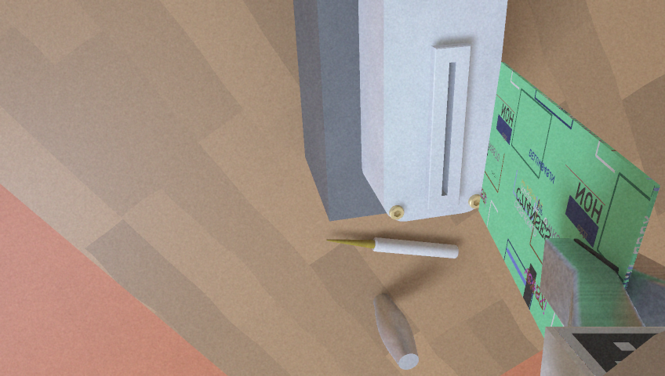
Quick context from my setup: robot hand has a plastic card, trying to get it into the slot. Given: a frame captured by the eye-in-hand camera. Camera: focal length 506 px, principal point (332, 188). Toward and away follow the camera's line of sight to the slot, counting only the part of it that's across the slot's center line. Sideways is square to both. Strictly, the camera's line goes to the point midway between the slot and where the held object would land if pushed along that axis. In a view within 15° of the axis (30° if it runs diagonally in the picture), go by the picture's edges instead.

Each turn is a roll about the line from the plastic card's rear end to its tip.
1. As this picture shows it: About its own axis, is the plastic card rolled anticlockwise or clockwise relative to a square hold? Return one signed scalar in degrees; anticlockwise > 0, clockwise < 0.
0.0
